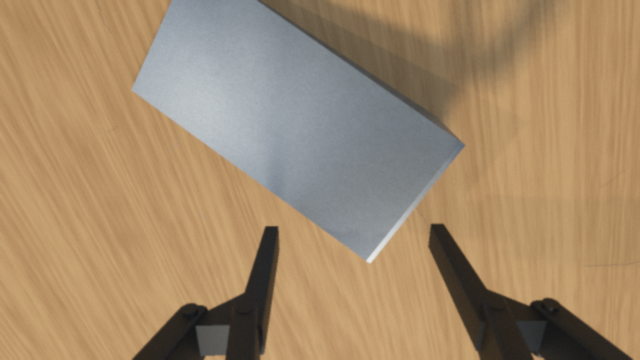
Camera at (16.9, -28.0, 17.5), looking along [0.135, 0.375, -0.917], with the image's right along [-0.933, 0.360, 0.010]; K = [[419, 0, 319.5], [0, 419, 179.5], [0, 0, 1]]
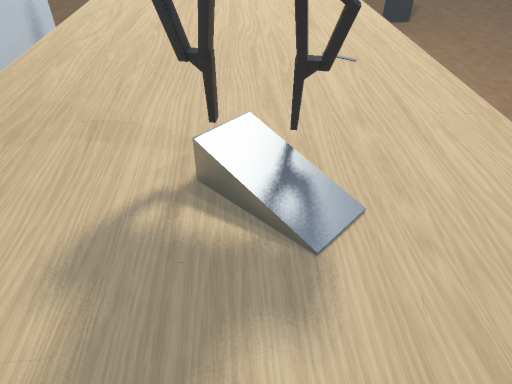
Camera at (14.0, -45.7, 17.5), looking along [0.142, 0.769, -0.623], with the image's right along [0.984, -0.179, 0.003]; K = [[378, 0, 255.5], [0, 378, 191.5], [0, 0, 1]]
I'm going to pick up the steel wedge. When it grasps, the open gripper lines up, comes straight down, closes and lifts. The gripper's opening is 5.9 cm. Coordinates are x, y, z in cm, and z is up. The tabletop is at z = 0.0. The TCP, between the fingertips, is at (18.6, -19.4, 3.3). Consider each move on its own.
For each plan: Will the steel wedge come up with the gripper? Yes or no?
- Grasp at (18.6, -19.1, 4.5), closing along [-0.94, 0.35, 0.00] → No
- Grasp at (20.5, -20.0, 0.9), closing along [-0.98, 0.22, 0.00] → No
